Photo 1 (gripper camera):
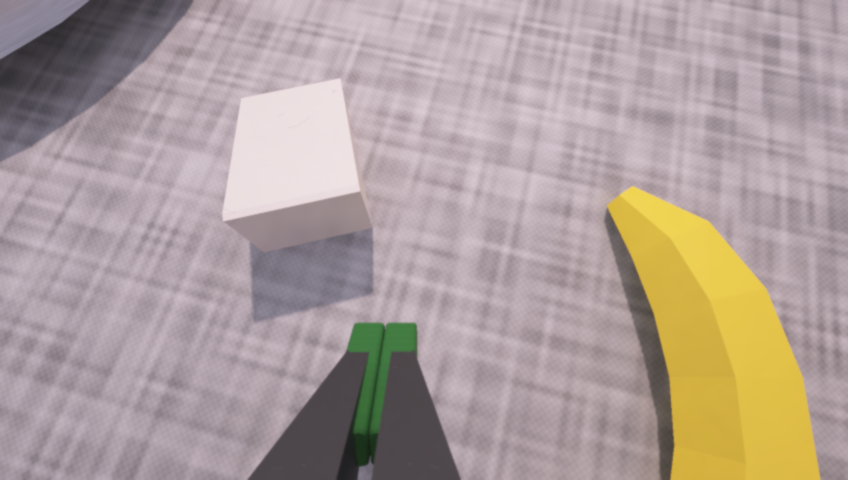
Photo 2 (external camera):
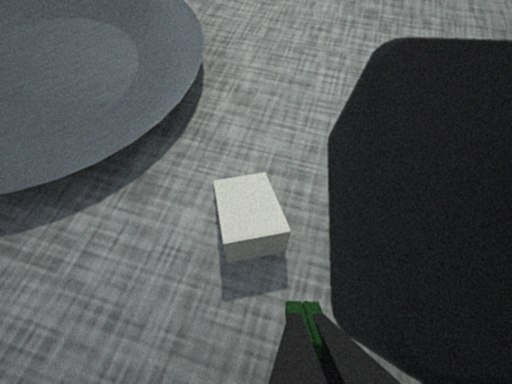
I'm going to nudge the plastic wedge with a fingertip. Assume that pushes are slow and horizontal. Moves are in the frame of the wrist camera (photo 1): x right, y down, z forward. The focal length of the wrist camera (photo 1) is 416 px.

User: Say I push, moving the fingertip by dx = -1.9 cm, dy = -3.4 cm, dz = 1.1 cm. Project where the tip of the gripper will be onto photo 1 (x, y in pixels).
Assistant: (322, 205)

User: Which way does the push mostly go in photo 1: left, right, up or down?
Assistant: up

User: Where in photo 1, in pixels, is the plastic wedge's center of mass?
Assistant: (300, 168)

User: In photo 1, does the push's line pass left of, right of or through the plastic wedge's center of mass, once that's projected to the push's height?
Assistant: Through it

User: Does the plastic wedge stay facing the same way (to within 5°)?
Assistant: Yes.
